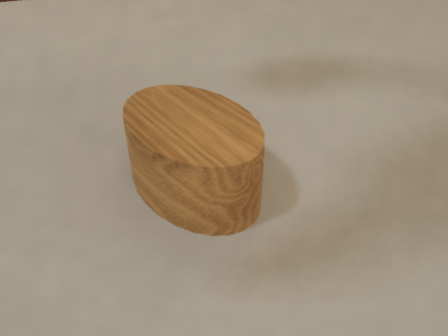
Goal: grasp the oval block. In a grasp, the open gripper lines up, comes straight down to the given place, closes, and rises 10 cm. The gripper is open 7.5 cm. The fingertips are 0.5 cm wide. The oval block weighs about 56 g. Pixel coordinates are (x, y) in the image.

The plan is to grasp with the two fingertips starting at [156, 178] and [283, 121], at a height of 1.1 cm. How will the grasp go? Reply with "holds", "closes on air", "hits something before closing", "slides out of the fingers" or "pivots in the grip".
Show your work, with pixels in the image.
Way in: a finger hits the oval block at [147, 133].
Answer: hits something before closing
